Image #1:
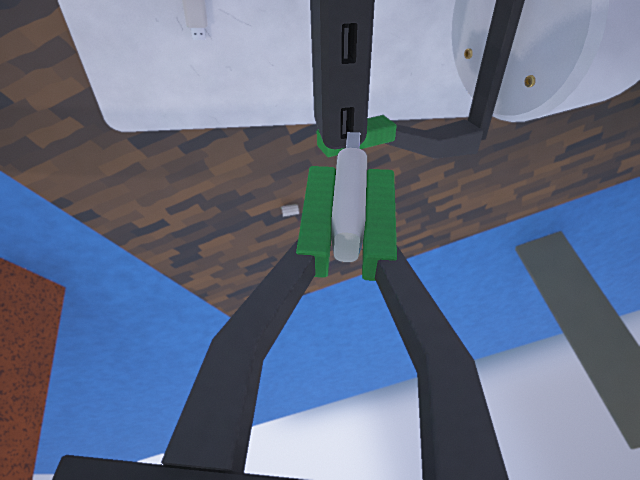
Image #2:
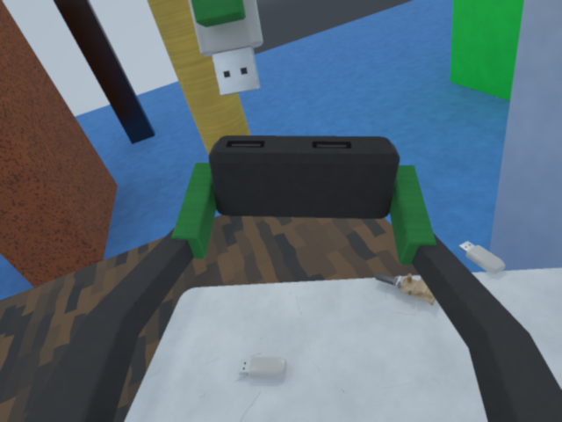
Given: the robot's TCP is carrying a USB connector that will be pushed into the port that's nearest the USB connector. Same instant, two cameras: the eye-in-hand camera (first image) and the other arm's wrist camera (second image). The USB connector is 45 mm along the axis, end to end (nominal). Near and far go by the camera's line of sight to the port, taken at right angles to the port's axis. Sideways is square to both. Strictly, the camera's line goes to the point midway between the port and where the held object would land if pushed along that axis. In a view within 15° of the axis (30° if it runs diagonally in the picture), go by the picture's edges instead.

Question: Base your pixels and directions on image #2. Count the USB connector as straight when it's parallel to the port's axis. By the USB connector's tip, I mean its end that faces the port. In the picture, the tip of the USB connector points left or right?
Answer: right
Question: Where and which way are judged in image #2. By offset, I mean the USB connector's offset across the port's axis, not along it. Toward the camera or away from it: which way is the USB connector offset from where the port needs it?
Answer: Away
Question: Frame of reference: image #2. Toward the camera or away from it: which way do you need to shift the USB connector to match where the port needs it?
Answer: Toward
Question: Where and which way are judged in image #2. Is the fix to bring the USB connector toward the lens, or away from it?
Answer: Toward the lens, 1.8 mm.
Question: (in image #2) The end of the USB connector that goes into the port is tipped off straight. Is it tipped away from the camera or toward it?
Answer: toward
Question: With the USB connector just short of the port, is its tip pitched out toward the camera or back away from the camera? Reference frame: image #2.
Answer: Out toward the camera
